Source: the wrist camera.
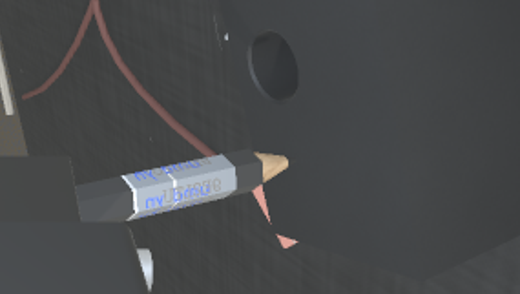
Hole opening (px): (271, 67)
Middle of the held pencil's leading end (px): (294, 160)
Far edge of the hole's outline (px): (253, 77)
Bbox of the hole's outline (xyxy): [249, 31, 296, 101]
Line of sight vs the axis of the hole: 56 degrees
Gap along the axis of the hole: 12.2 mm
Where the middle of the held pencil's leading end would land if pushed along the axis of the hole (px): (346, 138)
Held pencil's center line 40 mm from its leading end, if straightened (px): (115, 235)

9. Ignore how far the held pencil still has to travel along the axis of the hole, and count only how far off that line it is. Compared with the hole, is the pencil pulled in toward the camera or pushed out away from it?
Pulled in

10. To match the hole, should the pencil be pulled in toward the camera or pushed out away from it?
Pushed out

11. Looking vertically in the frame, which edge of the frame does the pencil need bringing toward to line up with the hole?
The top edge

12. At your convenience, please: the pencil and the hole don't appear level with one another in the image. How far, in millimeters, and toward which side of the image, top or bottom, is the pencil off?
Toward the bottom, 19.6 mm

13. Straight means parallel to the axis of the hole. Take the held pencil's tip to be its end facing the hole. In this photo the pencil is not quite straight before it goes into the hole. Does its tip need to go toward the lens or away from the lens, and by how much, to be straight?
Toward the lens, 7°

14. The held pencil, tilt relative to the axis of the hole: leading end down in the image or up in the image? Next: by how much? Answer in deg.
Down, 9 degrees

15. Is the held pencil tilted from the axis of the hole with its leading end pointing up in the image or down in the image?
Down
